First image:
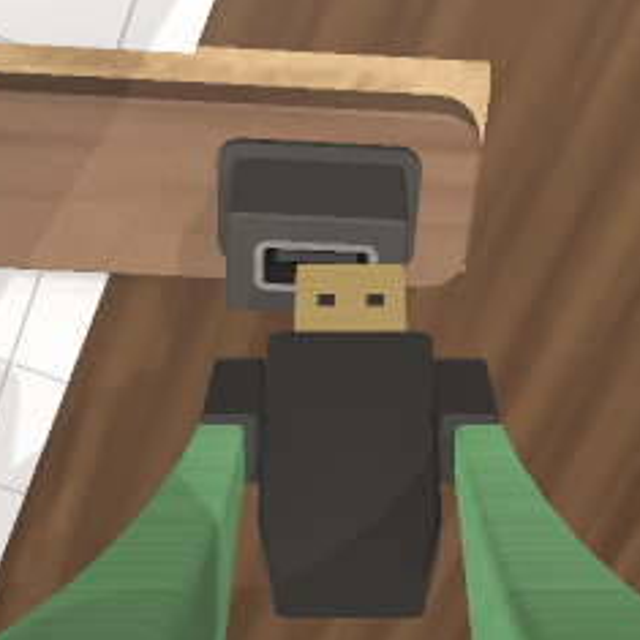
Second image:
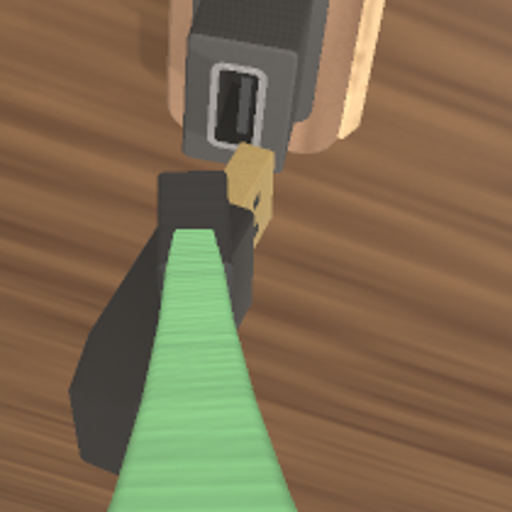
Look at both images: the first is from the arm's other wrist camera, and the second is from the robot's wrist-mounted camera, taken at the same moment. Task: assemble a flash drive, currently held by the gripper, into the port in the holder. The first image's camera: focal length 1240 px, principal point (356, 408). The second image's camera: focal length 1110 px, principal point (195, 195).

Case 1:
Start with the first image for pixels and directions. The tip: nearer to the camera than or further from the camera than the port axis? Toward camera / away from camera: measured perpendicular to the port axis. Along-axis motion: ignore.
nearer
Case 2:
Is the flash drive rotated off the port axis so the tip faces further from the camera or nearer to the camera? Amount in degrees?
nearer, 11.5°
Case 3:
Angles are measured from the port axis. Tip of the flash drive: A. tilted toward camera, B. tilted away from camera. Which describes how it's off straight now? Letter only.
A
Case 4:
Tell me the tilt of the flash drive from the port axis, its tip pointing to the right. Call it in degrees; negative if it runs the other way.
-0.2
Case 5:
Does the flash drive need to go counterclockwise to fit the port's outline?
No
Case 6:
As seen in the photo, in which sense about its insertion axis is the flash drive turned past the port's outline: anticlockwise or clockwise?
anticlockwise
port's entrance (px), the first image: (315, 267)
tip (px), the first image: (350, 276)
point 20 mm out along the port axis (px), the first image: (311, 374)
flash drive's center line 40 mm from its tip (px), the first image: (349, 591)
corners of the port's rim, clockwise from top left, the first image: (263, 247), (369, 252), (367, 287), (262, 283)
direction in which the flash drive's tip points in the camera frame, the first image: [0.00, -0.79, 0.61]
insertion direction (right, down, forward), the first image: [0.00, -0.66, 0.75]
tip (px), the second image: (256, 179)
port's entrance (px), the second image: (236, 109)
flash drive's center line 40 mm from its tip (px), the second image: (110, 432)
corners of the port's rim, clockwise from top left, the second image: (219, 68), (259, 75), (251, 147), (214, 140)
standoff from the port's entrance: 7.9 mm
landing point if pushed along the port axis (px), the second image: (268, 137)
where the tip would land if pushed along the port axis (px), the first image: (350, 237)
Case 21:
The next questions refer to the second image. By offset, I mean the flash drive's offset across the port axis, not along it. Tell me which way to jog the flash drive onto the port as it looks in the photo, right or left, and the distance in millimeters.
Left, 5.0 millimeters
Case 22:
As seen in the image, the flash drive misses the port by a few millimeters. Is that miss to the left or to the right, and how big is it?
To the right, 5.0 mm
